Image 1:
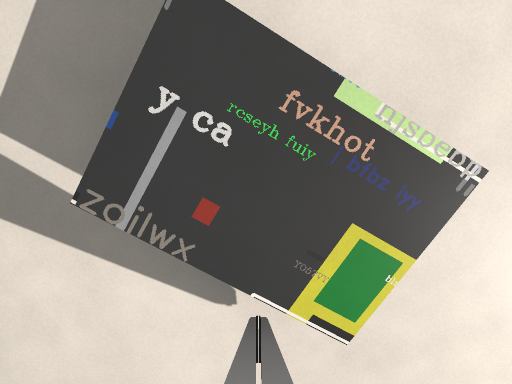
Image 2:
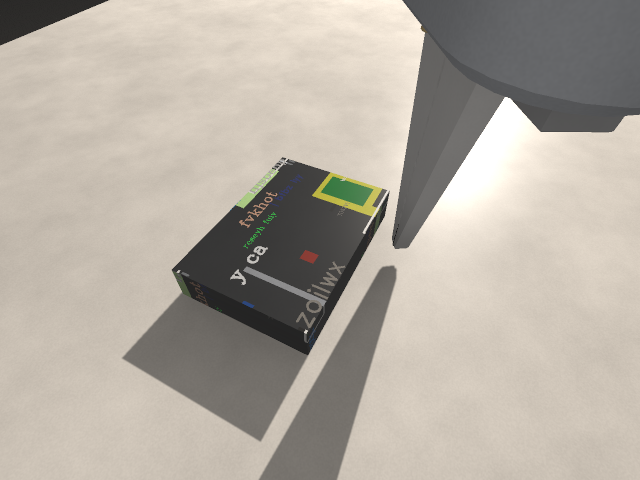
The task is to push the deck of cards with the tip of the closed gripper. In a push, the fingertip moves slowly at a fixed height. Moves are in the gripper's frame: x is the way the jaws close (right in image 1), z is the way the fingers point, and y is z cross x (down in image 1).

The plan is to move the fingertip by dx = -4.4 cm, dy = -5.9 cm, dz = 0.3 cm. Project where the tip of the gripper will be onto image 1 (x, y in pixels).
(115, 165)

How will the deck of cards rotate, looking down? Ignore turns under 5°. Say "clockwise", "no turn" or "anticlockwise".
clockwise

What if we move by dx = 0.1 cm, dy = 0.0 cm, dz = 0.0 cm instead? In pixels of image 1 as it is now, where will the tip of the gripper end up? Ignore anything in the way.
(261, 323)

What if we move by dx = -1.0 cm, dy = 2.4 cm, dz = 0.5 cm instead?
(232, 363)
